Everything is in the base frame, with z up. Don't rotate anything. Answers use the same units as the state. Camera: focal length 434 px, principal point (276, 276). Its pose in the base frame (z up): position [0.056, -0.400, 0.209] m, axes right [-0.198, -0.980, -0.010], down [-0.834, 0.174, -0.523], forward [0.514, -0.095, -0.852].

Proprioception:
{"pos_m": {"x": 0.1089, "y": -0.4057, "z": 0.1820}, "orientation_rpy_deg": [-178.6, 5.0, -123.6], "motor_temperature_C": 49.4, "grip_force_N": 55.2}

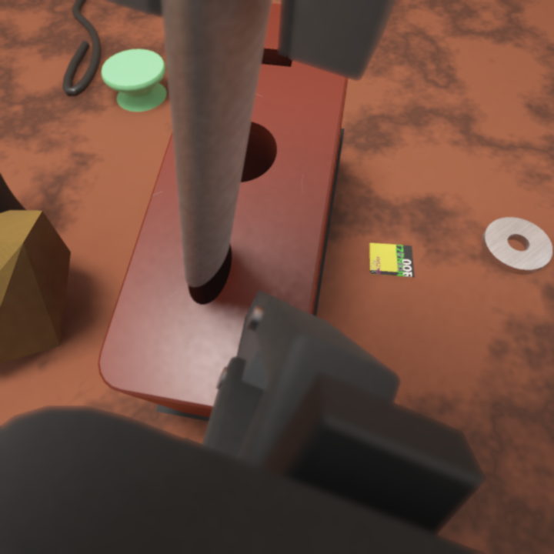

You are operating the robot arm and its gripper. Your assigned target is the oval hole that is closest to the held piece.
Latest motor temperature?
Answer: 49.4 C

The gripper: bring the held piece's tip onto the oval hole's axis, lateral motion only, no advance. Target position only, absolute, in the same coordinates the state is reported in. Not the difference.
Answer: {"x": 0.1099, "y": -0.4043, "z": 0.1821}

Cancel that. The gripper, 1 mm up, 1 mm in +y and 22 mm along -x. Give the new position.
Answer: {"x": 0.0869, "y": -0.4047, "z": 0.1830}
